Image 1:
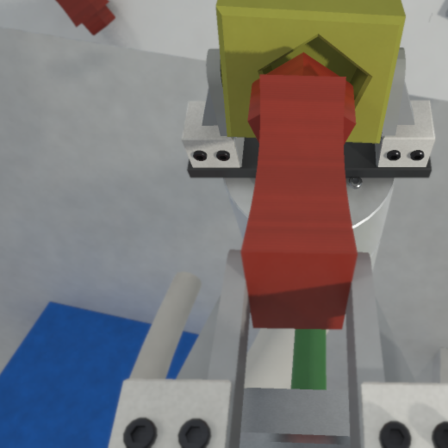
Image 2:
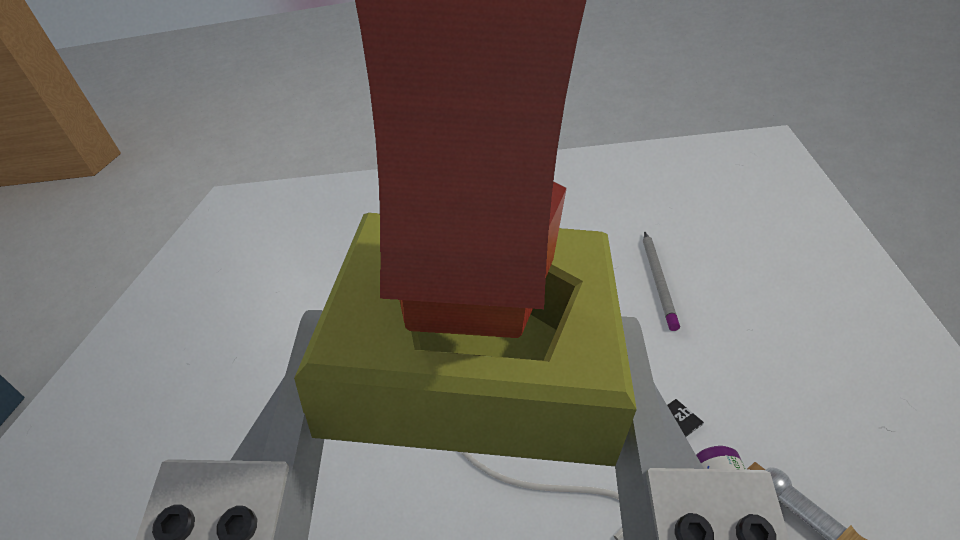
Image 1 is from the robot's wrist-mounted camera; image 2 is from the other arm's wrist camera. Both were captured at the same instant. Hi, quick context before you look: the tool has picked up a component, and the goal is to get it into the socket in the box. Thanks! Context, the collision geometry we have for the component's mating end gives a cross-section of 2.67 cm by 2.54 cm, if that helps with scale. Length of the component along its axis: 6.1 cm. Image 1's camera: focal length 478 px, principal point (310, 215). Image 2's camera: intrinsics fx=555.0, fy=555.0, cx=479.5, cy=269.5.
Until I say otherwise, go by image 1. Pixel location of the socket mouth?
(314, 90)
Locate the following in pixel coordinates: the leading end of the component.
(302, 94)
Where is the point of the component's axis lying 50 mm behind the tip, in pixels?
(299, 249)
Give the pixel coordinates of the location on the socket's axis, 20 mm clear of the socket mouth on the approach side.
(314, 134)
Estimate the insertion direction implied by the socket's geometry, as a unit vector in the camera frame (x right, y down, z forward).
[0.00, -0.74, 0.68]
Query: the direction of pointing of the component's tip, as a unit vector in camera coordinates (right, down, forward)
[0.00, -0.80, 0.60]
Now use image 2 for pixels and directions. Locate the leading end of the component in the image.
(468, 279)
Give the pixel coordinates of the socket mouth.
(488, 293)
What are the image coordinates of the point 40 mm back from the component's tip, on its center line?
(476, 23)
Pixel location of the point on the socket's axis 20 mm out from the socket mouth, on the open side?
(495, 186)
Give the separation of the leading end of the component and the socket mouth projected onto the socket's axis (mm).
2.5 mm
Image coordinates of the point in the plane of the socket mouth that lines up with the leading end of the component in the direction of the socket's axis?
(468, 291)
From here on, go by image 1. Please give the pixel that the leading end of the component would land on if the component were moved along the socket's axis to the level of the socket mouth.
(302, 89)
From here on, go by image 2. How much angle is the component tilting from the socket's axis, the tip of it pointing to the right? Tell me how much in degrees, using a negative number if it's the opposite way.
0
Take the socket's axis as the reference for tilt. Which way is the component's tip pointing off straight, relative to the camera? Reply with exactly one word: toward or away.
away
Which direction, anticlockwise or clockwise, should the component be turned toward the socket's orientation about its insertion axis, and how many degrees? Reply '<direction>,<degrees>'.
clockwise,2
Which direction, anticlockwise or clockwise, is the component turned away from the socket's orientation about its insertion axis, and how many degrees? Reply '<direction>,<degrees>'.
anticlockwise,2
